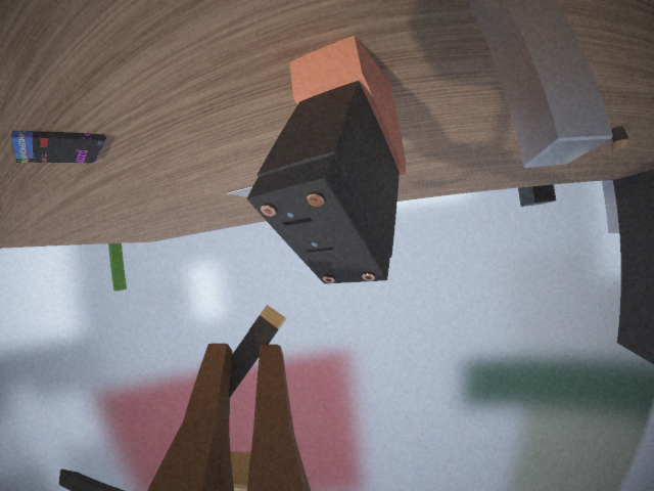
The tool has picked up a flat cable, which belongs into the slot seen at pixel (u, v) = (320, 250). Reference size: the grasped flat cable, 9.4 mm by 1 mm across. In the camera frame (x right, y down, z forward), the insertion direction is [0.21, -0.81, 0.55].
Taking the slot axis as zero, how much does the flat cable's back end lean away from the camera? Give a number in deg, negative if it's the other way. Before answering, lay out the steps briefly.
If it were straight, the flat cable would be seen about 71° from end-on
It's seen about 89° from end-on
Its back end leans 89 - 71 = 18° away from the camera, so its leading end points toward the camera
=> 18
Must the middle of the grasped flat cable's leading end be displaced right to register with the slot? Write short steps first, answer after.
Leading end at [276, 311], slot at [320, 250]
Gap along the axis ≈ 25.3 mm
Pushed straight in, it lands at [298, 244]
Its miss has a component of 23.1 px left
Scale that way ≈ 2.91 px/mm
Offset = 23.1 / 2.91 = 7.9 mm
=> yes
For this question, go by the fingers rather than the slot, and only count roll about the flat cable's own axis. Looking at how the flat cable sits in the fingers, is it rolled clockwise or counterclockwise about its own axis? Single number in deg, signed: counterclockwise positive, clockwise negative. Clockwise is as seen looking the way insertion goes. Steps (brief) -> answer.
Across its leading end, its midline runs from [267, 305] to [285, 317]
Square in the fingers, that would run from [264, 302] to [289, 320]
So it's rolled about 35° counterclockwise
=> 35
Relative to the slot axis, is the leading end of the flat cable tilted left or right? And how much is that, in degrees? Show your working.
Leading end at [276, 311]
20 mm back along its center line: [239, 363]
If it were straight, that would be at [257, 373]
The difference has a component of 21.9 px left
At about 3.41 px/mm, that's 21.9 / 3.41 = 6.4 mm
Its back end leans asin(6.4 / 20) = 19° that way, so its leading end points right
=> right, 19 degrees
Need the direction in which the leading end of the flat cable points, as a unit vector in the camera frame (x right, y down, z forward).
[0.56, -0.78, 0.29]
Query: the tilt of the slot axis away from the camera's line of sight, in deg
58 degrees
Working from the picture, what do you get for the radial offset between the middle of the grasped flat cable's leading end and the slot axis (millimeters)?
7.9 mm
